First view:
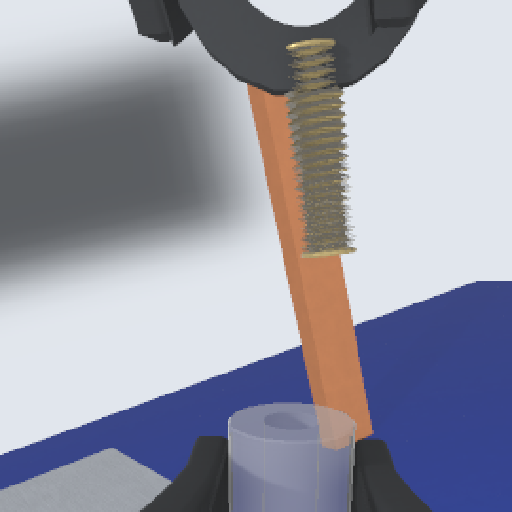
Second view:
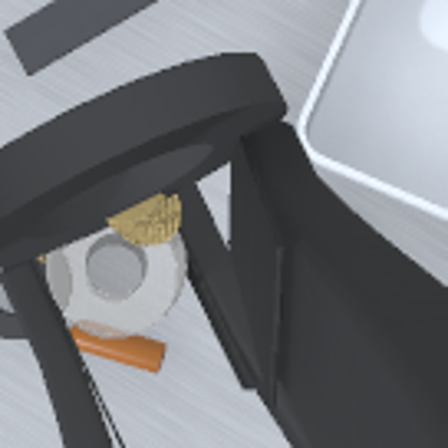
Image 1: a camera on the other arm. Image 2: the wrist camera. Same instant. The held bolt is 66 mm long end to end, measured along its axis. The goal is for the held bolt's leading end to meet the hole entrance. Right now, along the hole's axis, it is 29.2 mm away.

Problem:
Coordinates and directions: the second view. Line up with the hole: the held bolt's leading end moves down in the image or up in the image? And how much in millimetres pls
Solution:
down, 5.1 mm
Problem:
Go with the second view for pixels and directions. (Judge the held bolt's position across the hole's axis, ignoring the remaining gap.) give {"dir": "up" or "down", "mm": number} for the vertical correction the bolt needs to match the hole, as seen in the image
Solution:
{"dir": "down", "mm": 5.1}
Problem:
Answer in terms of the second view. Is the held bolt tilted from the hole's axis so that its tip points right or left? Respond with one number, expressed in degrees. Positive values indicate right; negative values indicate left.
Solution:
+8
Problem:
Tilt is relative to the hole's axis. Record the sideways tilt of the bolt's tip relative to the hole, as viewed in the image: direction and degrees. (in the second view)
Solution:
Right, 8°
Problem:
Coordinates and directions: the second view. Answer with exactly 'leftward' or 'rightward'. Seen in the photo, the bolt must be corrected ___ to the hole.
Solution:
leftward
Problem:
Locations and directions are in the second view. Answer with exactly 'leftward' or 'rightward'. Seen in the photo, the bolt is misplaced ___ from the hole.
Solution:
rightward
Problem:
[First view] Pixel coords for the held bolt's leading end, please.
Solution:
(328, 255)
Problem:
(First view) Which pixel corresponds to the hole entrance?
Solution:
(291, 420)
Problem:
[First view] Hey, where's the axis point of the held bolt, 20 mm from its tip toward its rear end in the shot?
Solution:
(317, 128)
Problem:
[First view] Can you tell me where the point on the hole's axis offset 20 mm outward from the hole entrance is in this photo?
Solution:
(293, 310)
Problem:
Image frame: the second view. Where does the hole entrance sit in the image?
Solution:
(116, 264)
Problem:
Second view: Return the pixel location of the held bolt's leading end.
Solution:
(148, 213)
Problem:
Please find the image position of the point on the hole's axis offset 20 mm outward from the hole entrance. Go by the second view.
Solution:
(118, 253)
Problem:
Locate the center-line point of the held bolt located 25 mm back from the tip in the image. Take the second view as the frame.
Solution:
(129, 191)
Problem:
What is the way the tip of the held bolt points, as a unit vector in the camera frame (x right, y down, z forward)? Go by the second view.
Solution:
[0.12, 0.10, 0.99]
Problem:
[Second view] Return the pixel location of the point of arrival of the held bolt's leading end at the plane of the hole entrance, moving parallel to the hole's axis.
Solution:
(140, 233)
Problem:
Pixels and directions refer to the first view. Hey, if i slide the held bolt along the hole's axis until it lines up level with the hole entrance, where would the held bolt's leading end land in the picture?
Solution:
(322, 416)
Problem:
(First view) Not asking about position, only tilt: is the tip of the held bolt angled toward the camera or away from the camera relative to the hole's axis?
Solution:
toward
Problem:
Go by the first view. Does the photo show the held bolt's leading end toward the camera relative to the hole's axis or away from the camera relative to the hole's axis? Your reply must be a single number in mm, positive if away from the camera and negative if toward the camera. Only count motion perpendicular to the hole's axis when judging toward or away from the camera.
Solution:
+3.0
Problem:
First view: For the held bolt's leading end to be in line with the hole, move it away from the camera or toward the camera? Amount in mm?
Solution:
toward, 3.0 mm
